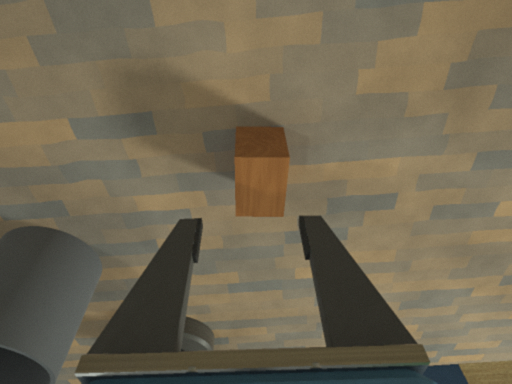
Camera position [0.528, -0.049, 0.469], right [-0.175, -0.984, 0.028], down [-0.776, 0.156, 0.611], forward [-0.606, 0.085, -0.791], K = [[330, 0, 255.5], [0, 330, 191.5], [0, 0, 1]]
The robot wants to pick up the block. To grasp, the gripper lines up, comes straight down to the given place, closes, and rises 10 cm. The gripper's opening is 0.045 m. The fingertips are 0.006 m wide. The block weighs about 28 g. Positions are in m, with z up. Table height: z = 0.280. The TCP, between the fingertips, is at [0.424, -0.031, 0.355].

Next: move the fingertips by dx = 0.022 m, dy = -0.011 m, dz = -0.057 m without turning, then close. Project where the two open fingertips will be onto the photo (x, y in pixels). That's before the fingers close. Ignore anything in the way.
[221, 121] and [301, 120]

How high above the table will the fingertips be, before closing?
0.018 m

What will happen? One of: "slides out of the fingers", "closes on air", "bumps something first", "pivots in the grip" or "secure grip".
closes on air
